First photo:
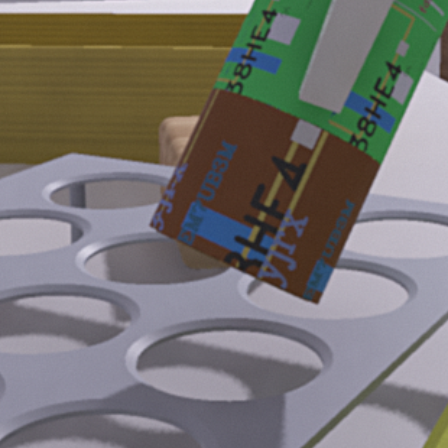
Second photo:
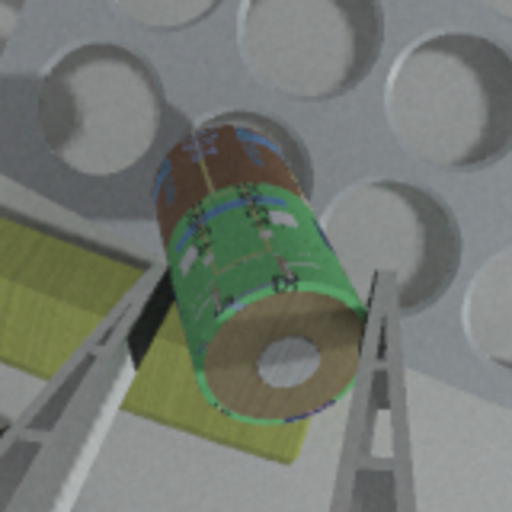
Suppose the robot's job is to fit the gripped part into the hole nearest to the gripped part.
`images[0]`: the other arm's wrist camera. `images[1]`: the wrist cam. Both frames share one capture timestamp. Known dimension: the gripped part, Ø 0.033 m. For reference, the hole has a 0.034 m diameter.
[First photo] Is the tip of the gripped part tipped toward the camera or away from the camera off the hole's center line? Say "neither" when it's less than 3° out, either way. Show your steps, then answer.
If it were straight, the gripped part would be seen about 71° from end-on
It's seen about 89° from end-on
Its rear end leans 89 - 71 = 18° away from the camera, so its tip points toward the camera
=> Toward

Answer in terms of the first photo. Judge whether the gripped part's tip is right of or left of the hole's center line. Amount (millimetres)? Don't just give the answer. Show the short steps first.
Tip at (232, 266), hole at (229, 355)
Gap along the axis ≈ 17.7 mm
Pushed straight in, it lands at (233, 359)
Its miss has a component of 4.1 px right
Scale that way ≈ 5.54 px/mm
Offset = 4.1 / 5.54 = 0.7 mm
=> Right, 0.7 mm
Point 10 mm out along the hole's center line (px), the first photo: (228, 303)
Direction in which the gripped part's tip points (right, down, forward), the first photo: [-0.42, 0.90, -0.08]
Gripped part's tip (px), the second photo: (221, 188)
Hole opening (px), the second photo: (239, 178)
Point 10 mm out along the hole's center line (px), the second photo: (233, 182)
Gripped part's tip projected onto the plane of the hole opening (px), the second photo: (232, 181)

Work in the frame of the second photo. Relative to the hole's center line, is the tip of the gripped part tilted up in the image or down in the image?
Up

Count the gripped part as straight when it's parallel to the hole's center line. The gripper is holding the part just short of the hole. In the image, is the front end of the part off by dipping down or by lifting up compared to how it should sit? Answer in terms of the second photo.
up

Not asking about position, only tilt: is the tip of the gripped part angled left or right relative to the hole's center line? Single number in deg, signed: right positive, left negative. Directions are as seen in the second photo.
-18

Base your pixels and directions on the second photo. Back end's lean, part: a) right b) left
a
